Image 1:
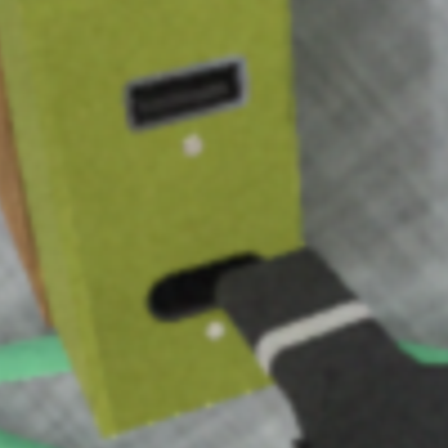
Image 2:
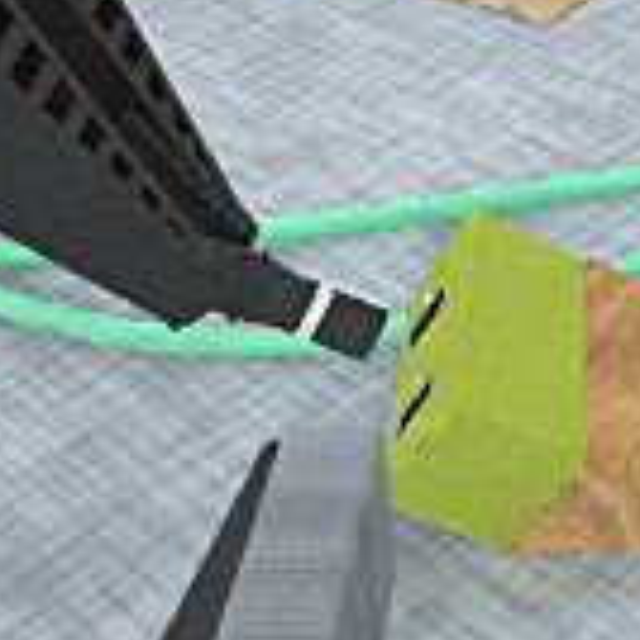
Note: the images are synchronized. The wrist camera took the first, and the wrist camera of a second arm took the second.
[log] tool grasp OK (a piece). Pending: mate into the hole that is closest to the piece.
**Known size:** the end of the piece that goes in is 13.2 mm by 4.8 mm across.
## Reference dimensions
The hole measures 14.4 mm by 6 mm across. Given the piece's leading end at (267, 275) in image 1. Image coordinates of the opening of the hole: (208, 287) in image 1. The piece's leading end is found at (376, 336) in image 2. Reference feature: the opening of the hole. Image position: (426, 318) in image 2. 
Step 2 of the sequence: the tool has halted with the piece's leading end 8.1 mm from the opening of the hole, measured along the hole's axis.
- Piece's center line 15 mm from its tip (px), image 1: (327, 351)
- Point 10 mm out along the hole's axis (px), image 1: (238, 336)
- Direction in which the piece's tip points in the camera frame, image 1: [-0.53, -0.48, 0.70]
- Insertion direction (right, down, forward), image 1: [-0.49, -0.49, 0.72]
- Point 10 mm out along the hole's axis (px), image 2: (381, 298)
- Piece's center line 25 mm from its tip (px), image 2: (255, 289)
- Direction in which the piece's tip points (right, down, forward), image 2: [0.87, 0.37, 0.32]
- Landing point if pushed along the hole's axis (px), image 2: (413, 352)
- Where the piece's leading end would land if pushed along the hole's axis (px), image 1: (241, 237)
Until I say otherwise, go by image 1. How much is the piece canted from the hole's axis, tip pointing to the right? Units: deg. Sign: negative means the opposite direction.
-3
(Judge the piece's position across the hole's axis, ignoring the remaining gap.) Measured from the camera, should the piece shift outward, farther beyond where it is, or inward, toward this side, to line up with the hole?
Outward
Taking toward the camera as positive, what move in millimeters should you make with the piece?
-4 mm
